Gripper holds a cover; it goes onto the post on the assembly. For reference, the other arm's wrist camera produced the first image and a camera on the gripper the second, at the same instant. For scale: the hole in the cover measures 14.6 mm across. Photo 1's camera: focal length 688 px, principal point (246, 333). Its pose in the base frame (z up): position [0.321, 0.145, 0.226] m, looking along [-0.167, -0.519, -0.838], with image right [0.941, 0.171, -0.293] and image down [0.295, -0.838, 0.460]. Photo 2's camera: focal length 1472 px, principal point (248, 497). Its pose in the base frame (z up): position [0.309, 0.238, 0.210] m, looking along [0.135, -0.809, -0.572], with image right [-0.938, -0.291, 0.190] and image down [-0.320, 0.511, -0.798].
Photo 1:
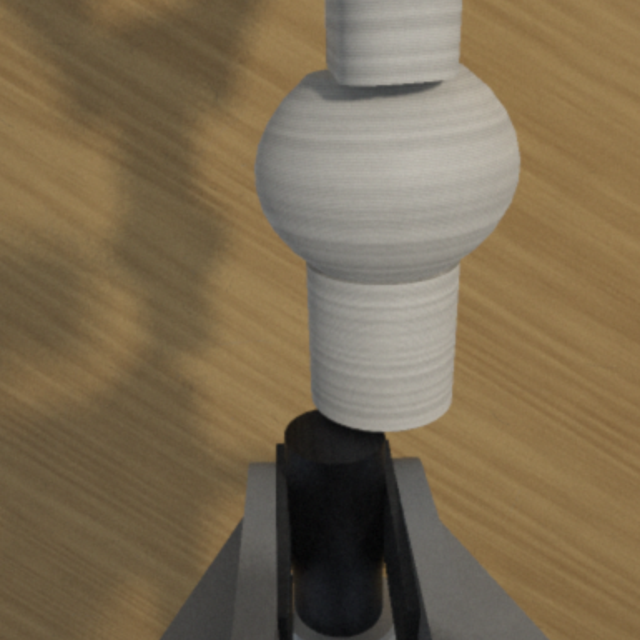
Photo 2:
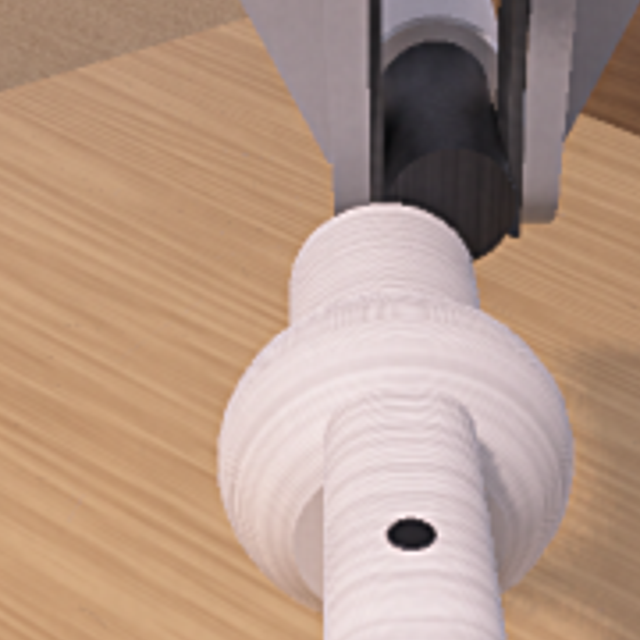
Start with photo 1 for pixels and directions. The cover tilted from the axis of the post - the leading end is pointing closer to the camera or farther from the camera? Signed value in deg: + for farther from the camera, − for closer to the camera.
0
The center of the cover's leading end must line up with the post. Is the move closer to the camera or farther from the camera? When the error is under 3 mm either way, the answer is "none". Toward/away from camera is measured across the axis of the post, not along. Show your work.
Photo 1: leading end at (380, 394), post at (334, 433)
Photo 2: leading end at (382, 287), post at (450, 209)
Let g be the gap along the axis, d the offset away from photo 1's camera, and s the offset to the right in photo 1
s ≈ 6.7 mm
In photo 1 it looks 5.9 mm out along the axis: 0.83 g + 0.56 d - 0.02 s = 5.9
In photo 2 it looks 7.2 mm out along the axis: 0.45 g + 0.86 d - 0.22 s = 7.2
Solving: g = 0.7 mm, d = 9.7 mm
Answer: closer
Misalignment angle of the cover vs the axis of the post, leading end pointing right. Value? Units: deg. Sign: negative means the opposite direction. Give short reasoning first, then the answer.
Leading end at (380, 394)
50 mm back along its center line: (383, 38)
If it were straight, that would be at (383, 38)
The difference has a component of 0.0 px right
At about 8.39 px/mm, that's 0.0 / 8.39 = 0.0 mm
Its tail end leans asin(0.0 / 50) = 0° that way
Answer: 0
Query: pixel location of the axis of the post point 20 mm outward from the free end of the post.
(331, 304)
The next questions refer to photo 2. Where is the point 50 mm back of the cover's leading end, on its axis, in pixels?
(401, 570)
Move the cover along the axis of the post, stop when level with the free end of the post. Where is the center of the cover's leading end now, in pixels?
(381, 283)
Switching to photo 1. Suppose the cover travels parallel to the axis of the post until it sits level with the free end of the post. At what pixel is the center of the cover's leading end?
(380, 399)
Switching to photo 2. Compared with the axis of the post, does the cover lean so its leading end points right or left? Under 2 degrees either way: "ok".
ok
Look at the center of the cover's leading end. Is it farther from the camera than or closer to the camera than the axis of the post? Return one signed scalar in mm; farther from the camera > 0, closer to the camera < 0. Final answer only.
8.1
